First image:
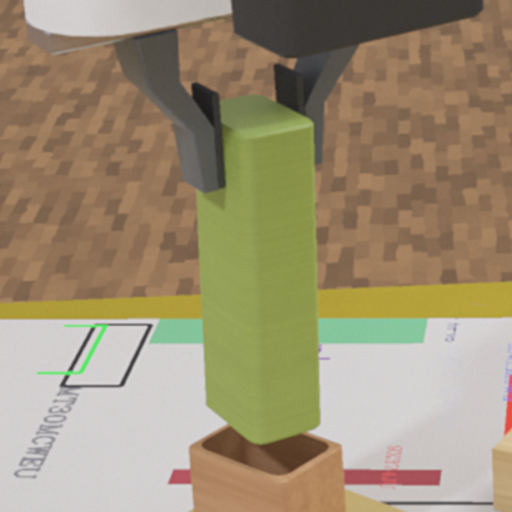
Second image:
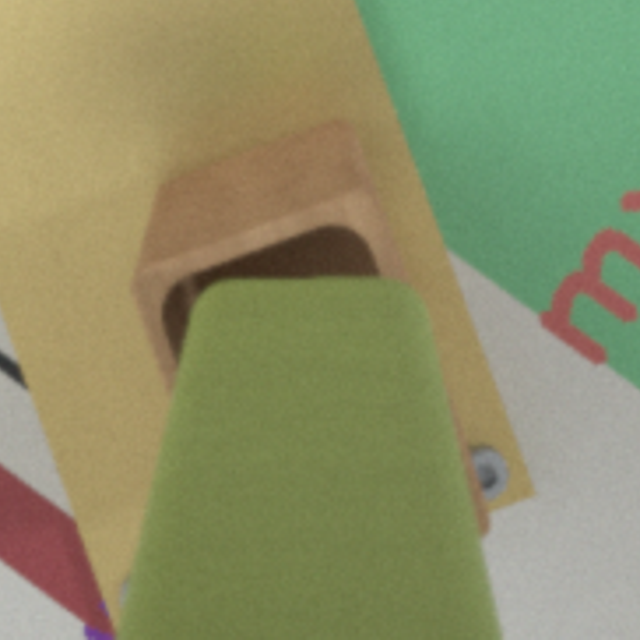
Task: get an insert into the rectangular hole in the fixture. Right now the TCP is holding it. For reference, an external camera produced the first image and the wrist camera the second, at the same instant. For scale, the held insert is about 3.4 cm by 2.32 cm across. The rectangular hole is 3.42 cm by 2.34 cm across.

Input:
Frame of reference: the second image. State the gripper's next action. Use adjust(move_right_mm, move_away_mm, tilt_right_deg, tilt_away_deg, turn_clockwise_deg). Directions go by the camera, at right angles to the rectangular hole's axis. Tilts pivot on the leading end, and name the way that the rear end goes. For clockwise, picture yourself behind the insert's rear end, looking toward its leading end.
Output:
adjust(0.0, -0.1, 2, 0, -19)

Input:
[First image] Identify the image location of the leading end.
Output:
x=262, y=415

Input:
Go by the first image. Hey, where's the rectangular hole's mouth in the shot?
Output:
x=265, y=445

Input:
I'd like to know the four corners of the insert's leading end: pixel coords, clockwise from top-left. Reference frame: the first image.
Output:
x=204, y=404, x=268, y=386, x=322, y=427, x=256, y=446

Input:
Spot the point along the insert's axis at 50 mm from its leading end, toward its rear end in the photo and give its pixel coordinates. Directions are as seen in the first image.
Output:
x=257, y=255

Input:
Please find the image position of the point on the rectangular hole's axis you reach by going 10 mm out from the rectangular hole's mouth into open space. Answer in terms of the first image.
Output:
x=262, y=415

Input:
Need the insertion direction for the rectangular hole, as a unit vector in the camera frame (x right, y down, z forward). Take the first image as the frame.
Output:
[0.04, 0.95, 0.31]

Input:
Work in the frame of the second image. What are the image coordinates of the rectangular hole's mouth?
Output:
x=310, y=406

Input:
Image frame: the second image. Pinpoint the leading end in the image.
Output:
x=313, y=452

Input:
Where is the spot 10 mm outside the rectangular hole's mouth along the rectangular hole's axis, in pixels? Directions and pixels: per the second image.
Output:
x=313, y=452

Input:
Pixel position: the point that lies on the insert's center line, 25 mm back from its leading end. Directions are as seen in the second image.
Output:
x=314, y=608

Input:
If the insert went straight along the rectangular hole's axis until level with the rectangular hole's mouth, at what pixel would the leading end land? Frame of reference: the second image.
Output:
x=310, y=406

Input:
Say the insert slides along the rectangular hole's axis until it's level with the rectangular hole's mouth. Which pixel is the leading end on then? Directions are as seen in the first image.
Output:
x=264, y=445

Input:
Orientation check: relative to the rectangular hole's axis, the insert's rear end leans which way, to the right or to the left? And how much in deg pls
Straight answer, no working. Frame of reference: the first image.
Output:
right, 2°
